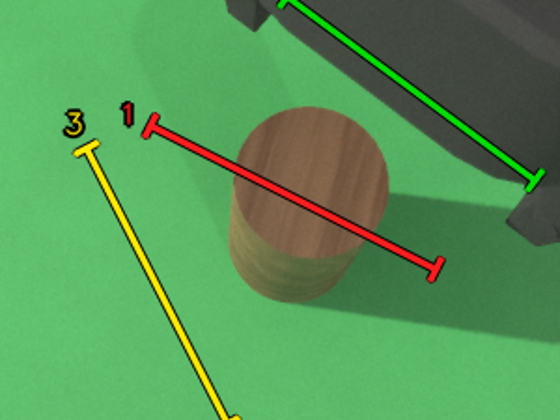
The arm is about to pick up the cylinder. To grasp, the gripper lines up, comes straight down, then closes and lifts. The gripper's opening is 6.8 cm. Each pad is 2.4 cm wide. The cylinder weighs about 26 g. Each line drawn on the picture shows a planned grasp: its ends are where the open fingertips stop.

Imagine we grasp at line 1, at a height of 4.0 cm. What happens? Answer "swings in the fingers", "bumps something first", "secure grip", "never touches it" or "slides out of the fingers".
secure grip
